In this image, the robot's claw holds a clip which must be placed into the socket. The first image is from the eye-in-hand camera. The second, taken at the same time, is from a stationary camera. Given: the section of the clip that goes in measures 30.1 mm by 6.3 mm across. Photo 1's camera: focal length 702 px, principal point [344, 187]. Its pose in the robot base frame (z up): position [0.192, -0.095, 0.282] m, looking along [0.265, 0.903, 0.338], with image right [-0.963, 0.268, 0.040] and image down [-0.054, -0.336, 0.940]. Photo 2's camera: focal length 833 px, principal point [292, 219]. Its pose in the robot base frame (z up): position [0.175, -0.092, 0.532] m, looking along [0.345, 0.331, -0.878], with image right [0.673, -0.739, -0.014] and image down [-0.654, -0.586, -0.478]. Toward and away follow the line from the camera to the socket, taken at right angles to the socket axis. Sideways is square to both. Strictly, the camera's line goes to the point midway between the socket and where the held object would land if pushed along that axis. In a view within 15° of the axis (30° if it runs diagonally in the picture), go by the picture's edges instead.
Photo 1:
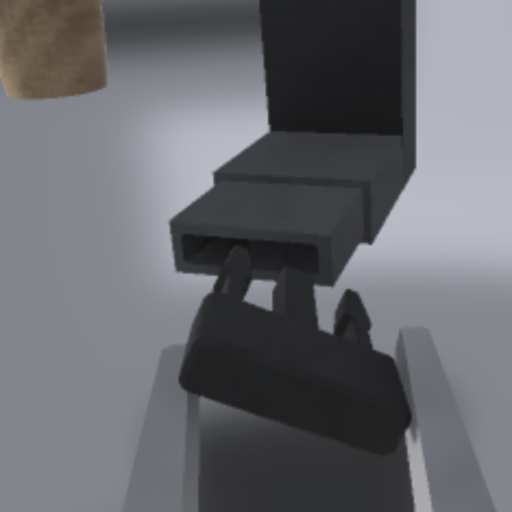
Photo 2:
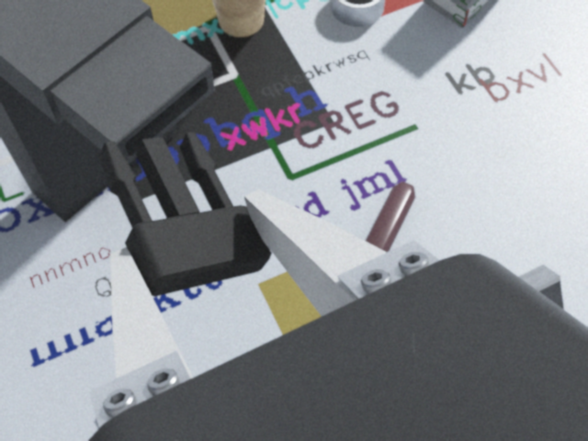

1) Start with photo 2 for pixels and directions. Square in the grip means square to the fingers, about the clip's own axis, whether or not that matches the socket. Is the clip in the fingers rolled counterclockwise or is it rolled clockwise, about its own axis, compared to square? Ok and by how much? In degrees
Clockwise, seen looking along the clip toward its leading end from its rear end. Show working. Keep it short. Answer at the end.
Across its leading end, its midline runs from [101, 149] to [191, 139]
Square in the fingers, that would run from [100, 163] to [194, 125]
So it's rolled about 27° clockwise
Answer: 27 degrees clockwise

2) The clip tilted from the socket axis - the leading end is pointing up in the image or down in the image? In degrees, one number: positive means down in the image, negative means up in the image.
-21

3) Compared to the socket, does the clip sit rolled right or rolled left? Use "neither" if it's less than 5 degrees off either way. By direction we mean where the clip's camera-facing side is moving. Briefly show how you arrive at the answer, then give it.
Across its leading end, its midline runs from [101, 149] to [191, 139]
Matched to the socket, that would run from [100, 163] to [194, 125]
So it's rolled about 27° right
Answer: Right

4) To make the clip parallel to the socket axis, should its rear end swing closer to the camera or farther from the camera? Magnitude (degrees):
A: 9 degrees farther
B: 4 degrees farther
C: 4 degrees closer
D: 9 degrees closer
B

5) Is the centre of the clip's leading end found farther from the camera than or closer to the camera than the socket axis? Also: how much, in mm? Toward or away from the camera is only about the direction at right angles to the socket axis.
6.7 mm closer
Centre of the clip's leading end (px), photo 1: [292, 282]
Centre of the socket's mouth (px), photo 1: [248, 254]
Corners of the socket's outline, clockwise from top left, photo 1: [180, 233], [318, 244], [319, 275], [184, 263]
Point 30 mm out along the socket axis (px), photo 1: [179, 328]
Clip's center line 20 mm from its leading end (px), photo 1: [294, 329]
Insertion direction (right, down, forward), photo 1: [0.27, -0.34, 0.90]
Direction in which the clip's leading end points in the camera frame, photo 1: [-0.09, -0.28, 0.96]
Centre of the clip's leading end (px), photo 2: [148, 144]
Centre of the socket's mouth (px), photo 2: [168, 116]
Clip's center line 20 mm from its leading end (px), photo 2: [178, 204]
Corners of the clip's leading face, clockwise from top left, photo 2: [104, 142], [195, 132], [188, 146], [98, 157]
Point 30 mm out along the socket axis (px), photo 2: [246, 178]
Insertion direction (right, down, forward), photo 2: [-0.74, -0.59, 0.33]
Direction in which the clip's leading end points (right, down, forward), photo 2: [-0.45, -0.81, 0.38]
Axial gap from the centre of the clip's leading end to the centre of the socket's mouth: 4.7 mm
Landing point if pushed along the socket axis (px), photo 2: [136, 134]
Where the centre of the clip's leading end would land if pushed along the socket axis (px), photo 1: [299, 272]
